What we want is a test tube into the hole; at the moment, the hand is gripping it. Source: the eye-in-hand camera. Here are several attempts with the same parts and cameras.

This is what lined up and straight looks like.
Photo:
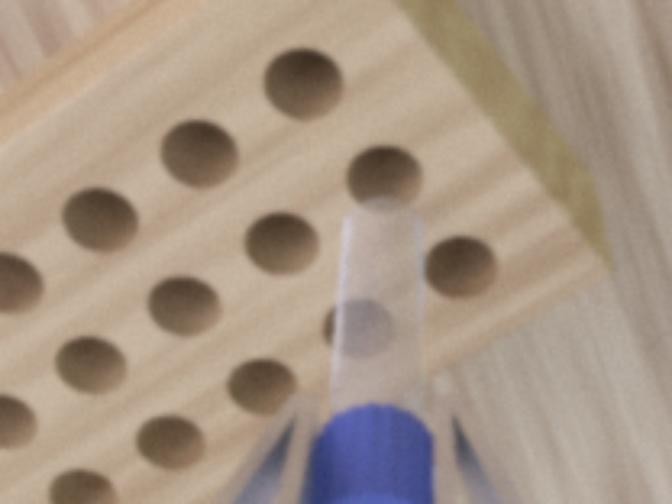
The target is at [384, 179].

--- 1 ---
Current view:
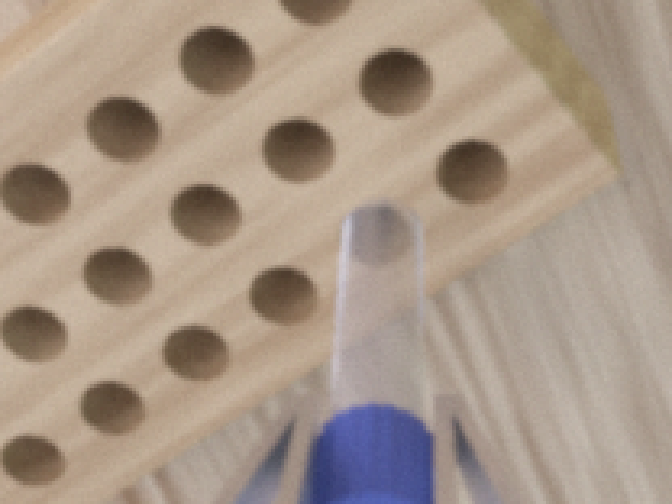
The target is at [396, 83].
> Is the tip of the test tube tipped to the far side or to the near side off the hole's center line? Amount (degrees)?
near side, 1°
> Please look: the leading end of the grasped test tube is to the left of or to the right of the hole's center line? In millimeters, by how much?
0 mm
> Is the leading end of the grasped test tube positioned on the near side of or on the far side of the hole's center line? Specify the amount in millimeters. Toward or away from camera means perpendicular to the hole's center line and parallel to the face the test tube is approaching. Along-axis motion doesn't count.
far side, 8 mm
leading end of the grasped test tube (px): [383, 228]
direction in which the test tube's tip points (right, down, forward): [0.01, -0.48, 0.88]
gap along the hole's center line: 23 mm

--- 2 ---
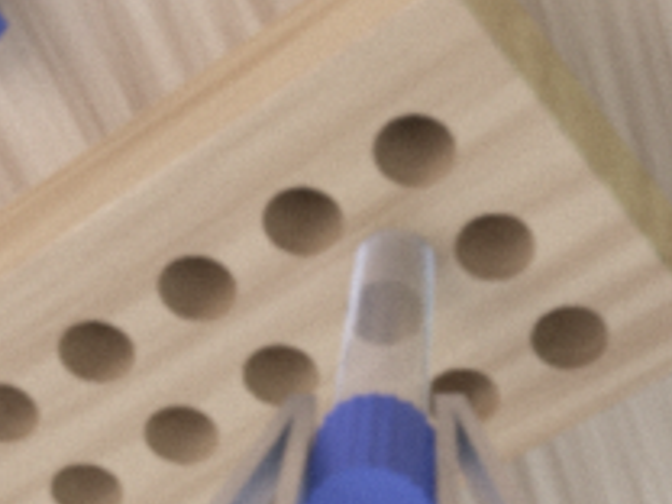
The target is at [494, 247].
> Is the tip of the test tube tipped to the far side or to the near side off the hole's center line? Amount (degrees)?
far side, 7°
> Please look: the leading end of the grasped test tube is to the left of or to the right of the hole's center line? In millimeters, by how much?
left, 12 mm
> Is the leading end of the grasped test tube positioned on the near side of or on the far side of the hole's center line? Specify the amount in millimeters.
0 mm
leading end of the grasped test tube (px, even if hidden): [395, 260]
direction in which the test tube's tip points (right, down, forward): [0.04, -0.36, 0.93]
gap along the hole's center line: 2 mm

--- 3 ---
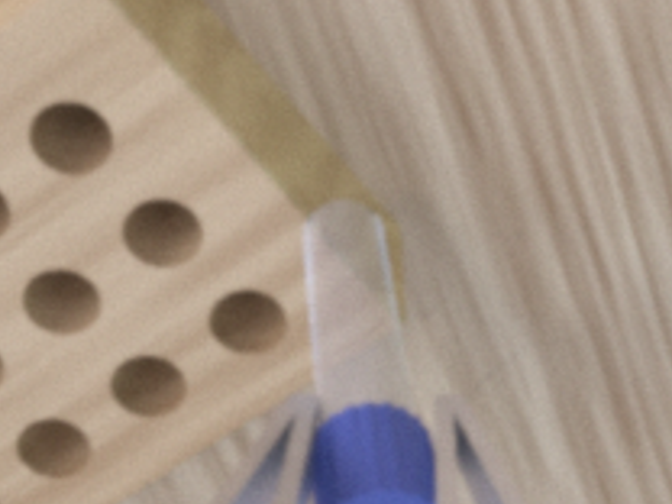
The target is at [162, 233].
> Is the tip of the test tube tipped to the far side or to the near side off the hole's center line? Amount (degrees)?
0°
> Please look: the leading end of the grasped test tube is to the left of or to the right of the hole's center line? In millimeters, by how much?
right, 22 mm
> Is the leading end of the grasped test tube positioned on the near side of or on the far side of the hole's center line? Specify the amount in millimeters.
near side, 6 mm
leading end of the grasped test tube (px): [342, 231]
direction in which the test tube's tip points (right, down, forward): [-0.10, -0.47, 0.88]
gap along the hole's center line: 5 mm

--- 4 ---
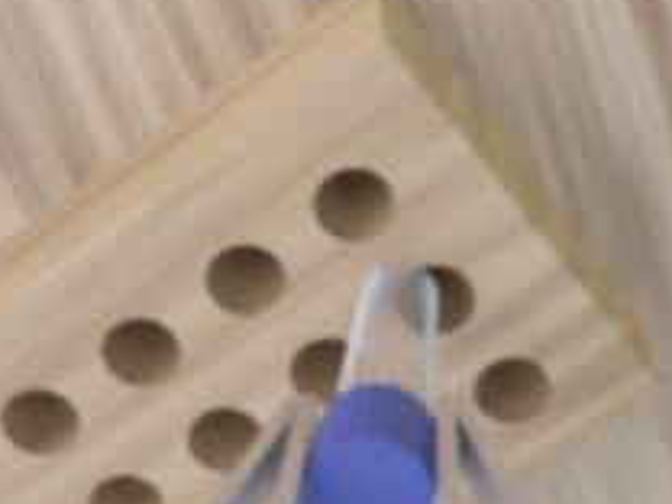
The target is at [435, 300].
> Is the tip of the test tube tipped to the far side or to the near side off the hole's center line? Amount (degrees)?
far side, 10°
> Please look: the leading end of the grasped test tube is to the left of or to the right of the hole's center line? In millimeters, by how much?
left, 4 mm
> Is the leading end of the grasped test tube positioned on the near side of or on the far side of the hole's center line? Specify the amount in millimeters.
near side, 2 mm
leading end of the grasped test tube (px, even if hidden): [399, 296]
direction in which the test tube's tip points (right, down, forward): [0.05, -0.23, 0.97]
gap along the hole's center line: 2 mm

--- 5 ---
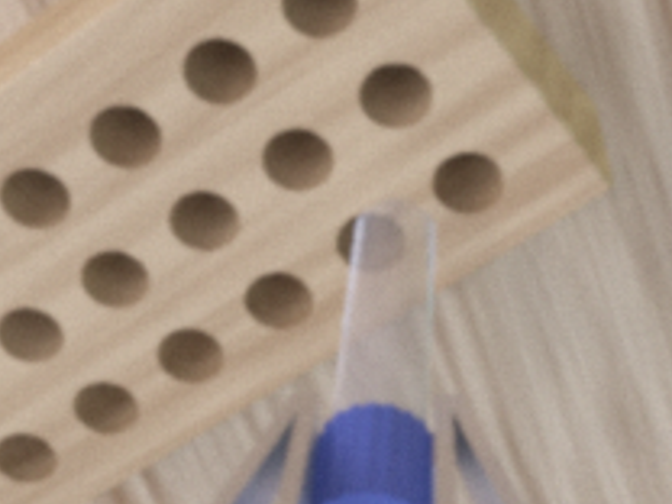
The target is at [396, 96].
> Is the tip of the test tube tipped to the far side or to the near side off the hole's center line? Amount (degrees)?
0°
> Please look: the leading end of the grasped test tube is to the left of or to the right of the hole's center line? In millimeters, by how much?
0 mm
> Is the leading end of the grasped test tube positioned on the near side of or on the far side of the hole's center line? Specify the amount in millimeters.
far side, 5 mm
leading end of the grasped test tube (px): [396, 228]
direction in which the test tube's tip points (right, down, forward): [0.04, -0.47, 0.88]
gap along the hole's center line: 25 mm

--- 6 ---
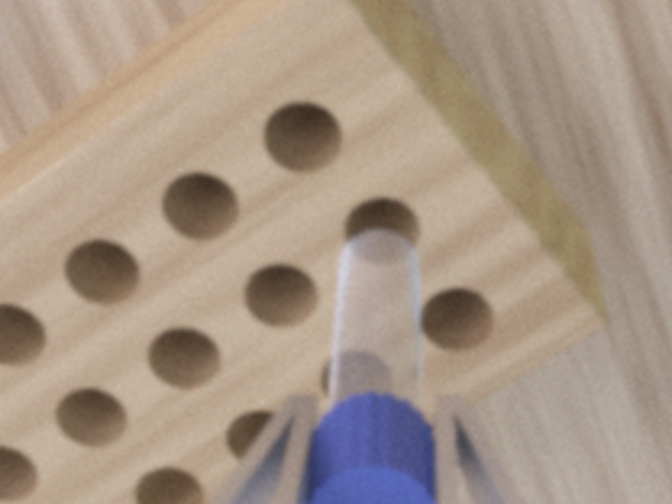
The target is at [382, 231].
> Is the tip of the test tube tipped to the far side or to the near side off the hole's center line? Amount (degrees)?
far side, 5°
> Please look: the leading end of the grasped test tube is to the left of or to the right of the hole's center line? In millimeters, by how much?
0 mm
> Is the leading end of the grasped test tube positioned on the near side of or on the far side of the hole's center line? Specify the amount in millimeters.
near side, 2 mm
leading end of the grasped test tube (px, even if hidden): [379, 262]
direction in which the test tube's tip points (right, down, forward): [0.00, -0.36, 0.93]
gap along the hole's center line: 12 mm

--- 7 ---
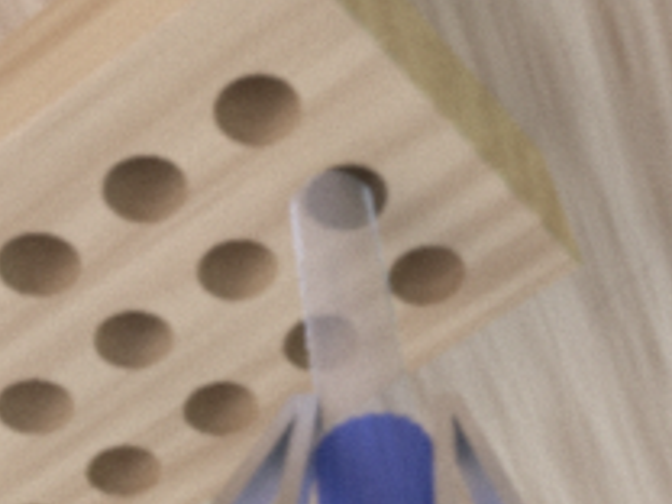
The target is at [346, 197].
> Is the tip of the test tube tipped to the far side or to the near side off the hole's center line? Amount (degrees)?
0°
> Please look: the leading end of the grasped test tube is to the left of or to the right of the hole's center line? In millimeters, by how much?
left, 2 mm
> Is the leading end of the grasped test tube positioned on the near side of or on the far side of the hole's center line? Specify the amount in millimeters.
0 mm
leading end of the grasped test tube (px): [330, 200]
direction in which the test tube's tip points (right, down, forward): [-0.14, -0.58, 0.81]
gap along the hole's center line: 0 mm
